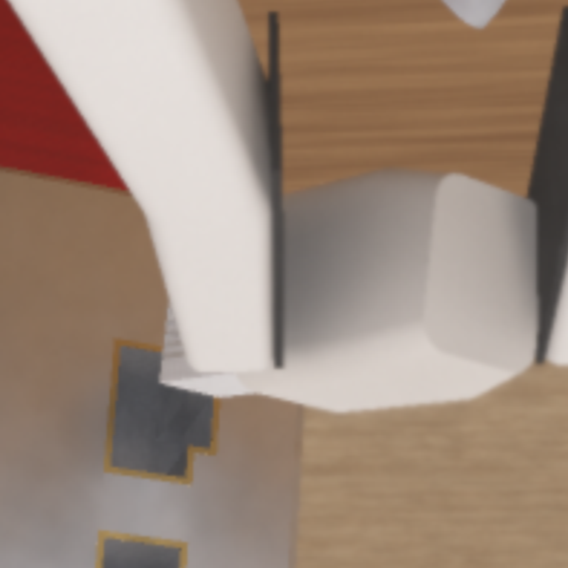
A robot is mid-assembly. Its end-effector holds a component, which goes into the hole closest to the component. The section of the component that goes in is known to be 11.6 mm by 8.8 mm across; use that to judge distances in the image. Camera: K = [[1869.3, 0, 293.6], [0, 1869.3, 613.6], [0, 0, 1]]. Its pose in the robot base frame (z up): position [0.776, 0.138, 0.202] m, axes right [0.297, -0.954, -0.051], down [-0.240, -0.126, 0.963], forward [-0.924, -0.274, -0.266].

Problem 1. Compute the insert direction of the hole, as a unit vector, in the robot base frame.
[-1.00, 0.00, 0.00]

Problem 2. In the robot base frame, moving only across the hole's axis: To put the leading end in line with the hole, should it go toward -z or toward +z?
+z

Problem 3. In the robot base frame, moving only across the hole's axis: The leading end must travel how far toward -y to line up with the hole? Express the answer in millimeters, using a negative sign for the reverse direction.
-0.6

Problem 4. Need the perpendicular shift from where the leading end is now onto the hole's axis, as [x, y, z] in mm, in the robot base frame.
[0.0, 0.6, 3.5]

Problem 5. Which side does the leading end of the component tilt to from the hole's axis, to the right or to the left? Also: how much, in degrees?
Left, 22°

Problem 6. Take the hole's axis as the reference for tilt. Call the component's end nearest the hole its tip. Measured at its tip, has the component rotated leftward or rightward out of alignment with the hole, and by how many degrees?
Leftward, 22°

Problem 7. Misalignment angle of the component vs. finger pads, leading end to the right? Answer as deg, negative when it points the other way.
-38

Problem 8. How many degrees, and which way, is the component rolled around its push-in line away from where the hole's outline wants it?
3° counterclockwise.

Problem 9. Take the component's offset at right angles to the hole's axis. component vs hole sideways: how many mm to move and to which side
0.8 mm, left

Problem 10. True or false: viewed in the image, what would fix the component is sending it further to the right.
False

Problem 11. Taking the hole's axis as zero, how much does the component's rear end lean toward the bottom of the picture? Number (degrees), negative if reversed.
+12

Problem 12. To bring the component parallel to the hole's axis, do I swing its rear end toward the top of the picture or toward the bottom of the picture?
Up

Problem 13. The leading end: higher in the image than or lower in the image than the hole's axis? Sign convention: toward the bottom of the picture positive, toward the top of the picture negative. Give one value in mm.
-3.5

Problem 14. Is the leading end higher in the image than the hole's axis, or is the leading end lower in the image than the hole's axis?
Higher

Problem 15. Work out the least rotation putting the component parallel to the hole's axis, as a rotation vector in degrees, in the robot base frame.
[0, 11, 23]
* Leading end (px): x=195, y=326
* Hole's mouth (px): x=153, y=411
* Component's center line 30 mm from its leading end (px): x=423, y=286
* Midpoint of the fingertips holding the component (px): x=405, y=293
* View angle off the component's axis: 36°
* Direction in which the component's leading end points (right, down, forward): [-0.62, -0.02, 0.78]
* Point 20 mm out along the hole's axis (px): x=206, y=331
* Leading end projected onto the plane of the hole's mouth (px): x=161, y=378
